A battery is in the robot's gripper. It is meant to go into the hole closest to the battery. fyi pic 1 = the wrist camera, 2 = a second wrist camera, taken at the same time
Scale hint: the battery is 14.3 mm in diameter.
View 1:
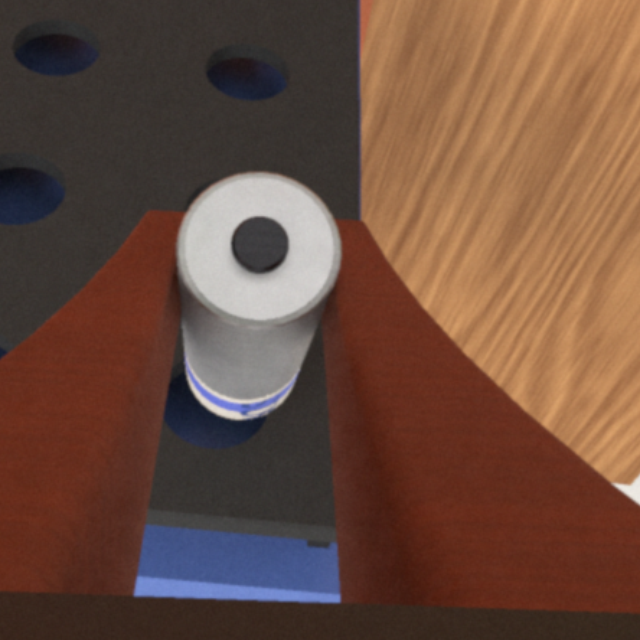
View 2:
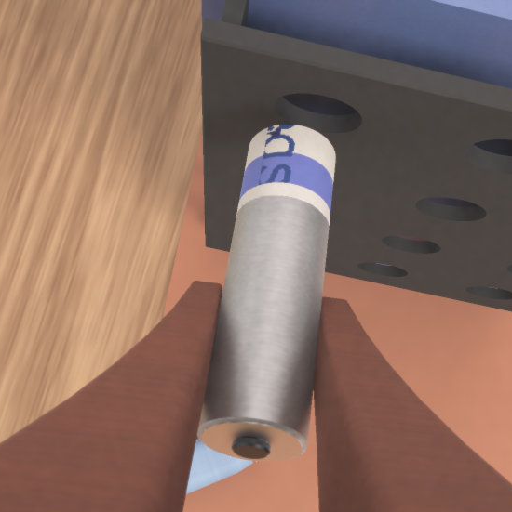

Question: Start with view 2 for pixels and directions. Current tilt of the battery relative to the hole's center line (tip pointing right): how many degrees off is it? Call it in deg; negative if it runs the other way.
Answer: -3
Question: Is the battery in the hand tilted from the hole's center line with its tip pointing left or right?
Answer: Left
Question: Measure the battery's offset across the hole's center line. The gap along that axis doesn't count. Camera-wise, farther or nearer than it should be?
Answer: Farther
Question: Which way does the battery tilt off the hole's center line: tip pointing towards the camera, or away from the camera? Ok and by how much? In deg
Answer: Away, 22°
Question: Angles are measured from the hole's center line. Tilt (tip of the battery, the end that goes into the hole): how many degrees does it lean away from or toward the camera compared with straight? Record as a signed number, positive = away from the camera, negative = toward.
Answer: 22°
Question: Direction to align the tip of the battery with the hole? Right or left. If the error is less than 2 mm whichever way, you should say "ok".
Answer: Right
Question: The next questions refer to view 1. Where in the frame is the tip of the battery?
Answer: (241, 363)
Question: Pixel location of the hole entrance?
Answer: (214, 398)
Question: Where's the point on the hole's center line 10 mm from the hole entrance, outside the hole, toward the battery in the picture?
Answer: (221, 356)
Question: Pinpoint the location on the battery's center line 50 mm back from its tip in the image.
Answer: (259, 247)
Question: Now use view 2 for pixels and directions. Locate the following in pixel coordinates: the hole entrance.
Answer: (318, 114)
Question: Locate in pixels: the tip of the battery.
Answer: (292, 153)
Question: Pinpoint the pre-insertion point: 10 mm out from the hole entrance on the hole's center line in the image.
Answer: (306, 170)
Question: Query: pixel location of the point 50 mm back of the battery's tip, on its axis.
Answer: (251, 442)
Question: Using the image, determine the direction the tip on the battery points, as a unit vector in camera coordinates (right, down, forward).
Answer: [0.10, -0.82, 0.56]
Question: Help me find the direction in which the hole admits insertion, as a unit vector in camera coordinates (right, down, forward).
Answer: [0.19, -0.96, 0.21]
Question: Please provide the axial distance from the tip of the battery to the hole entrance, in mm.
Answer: 7 mm
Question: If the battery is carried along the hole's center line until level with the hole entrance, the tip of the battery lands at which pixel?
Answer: (300, 112)
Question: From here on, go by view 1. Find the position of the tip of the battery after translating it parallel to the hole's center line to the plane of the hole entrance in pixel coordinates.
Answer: (236, 394)
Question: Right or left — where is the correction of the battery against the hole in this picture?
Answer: Left
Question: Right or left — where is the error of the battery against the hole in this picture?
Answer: Right
